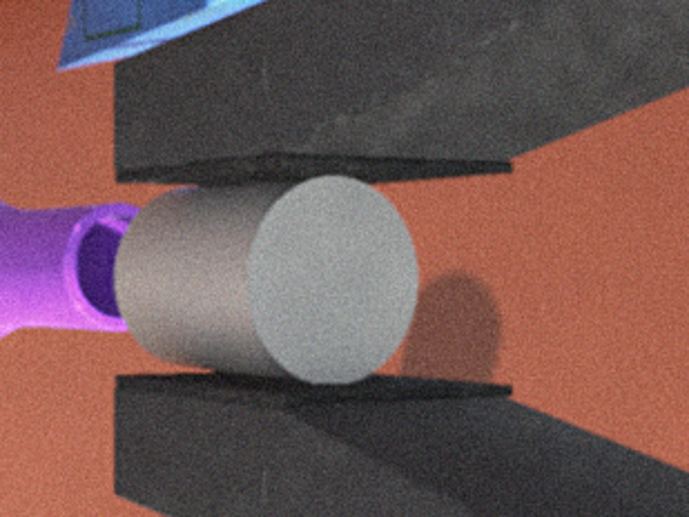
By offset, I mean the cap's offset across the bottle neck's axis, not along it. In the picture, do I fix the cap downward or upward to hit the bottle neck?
Fix it upward in the picture.
